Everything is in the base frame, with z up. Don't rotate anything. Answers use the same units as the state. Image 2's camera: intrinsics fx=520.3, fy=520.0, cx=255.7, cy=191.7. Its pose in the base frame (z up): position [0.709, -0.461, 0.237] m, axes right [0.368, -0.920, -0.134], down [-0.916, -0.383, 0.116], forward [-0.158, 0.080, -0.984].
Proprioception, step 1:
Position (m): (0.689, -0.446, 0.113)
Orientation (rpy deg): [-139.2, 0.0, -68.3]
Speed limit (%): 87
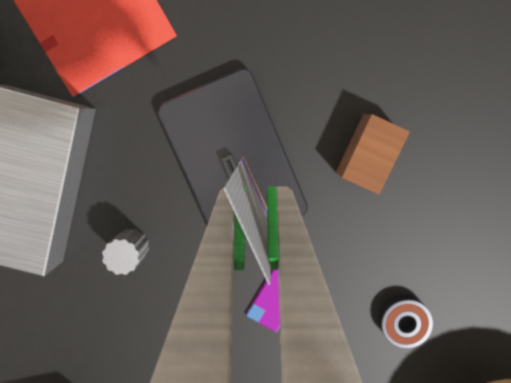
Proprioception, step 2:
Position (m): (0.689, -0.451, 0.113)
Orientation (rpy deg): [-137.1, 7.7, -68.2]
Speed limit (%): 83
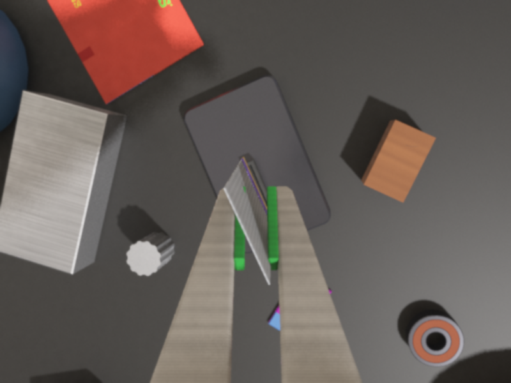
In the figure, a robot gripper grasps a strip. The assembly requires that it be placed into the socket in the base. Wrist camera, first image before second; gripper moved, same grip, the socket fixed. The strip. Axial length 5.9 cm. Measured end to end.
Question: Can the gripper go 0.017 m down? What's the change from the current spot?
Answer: (0.000, 0.000, -0.017)

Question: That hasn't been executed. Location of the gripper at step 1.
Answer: (0.689, -0.446, 0.113)
